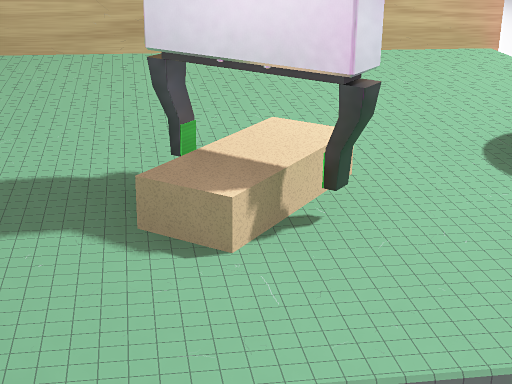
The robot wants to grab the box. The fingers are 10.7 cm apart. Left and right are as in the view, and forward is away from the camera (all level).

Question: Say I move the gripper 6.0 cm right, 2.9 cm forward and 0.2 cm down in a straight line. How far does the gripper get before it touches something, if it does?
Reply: About 3.7 cm
